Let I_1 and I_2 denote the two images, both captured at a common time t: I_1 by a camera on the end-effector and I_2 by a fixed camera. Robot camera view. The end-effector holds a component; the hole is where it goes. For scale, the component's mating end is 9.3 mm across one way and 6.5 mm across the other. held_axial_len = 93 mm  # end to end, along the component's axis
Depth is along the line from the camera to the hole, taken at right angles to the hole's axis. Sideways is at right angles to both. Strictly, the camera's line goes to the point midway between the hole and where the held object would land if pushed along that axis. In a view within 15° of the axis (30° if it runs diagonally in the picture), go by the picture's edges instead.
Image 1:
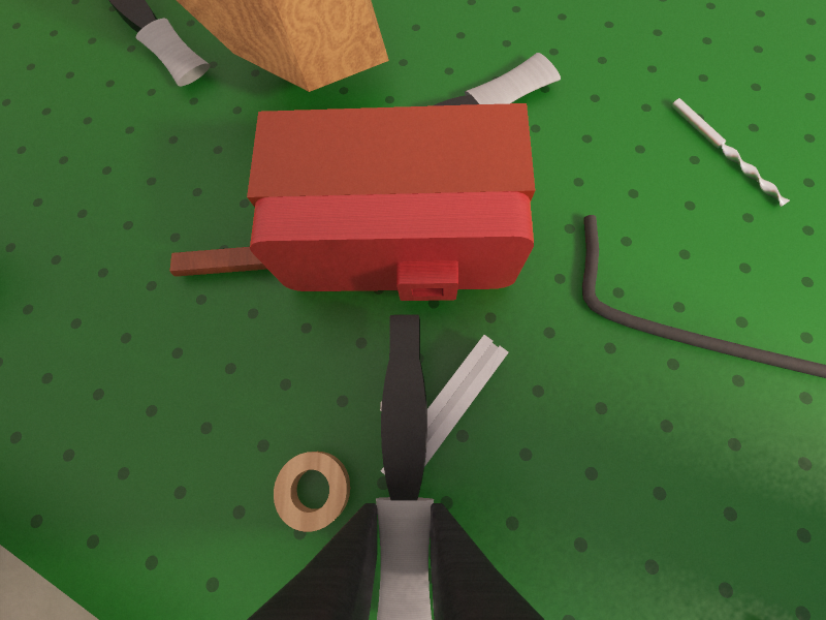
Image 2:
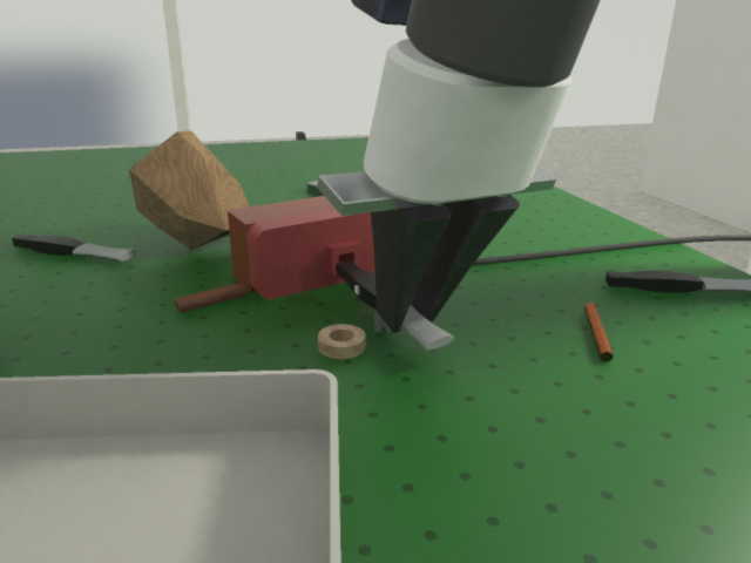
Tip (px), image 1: (405, 316)
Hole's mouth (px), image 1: (427, 292)
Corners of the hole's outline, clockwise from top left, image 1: (411, 288), (444, 288), (443, 296), (412, 296)
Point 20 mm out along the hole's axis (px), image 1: (428, 352)
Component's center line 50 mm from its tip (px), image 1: (404, 480)
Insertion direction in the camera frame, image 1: [0.00, -0.96, 0.30]
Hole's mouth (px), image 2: (346, 259)
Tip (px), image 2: (342, 266)
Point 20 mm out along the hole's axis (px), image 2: (363, 270)
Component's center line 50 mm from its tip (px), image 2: (389, 303)
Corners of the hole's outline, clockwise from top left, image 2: (338, 254), (354, 251), (354, 263), (338, 267)
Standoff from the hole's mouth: 8.2 mm
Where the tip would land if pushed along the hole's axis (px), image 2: (335, 262)
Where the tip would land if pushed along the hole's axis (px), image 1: (405, 292)
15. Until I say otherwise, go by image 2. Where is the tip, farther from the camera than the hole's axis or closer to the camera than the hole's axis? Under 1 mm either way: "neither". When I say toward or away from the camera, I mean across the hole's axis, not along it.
Closer
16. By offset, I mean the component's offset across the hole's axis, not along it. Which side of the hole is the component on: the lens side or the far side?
the lens side
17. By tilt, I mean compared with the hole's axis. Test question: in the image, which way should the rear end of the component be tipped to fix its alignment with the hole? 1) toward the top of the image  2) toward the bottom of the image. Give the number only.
1
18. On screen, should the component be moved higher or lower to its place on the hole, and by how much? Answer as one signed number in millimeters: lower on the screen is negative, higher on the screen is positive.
+4.9 mm
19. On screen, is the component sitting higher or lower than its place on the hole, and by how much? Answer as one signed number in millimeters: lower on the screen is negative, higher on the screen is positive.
-4.9 mm
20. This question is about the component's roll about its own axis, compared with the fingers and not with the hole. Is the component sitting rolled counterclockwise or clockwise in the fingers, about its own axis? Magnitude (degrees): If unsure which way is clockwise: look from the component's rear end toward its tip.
Counterclockwise, 4 degrees
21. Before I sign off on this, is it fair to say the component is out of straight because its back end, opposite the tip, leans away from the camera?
Yes
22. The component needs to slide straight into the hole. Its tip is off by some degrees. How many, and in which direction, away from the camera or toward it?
2 degrees, toward the camera.
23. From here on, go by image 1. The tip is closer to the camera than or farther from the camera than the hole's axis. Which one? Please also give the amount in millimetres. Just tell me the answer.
Farther, 0.5 mm
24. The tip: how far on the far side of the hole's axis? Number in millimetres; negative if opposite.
0.5
